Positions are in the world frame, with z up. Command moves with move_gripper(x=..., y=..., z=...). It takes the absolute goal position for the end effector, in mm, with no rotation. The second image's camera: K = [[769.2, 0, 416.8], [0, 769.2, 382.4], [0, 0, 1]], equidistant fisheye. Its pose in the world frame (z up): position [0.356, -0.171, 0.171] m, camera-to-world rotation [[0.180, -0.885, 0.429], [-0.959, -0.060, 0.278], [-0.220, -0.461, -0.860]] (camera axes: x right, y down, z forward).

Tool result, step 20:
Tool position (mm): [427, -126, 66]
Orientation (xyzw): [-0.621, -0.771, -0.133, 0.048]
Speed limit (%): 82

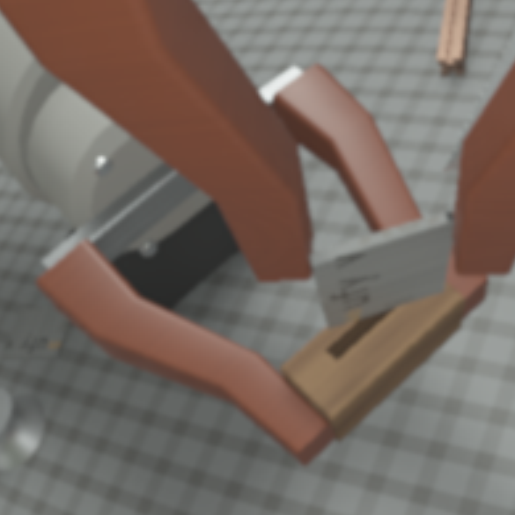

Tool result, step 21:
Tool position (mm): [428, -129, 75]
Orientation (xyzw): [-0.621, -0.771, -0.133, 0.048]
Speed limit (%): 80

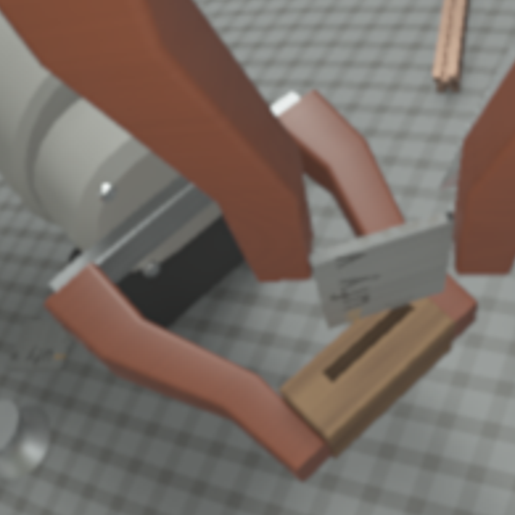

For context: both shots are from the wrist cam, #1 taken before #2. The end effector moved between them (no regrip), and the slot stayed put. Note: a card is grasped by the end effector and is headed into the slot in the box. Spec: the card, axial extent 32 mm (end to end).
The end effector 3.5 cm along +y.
move_gripper(x=428, y=-94, z=75)
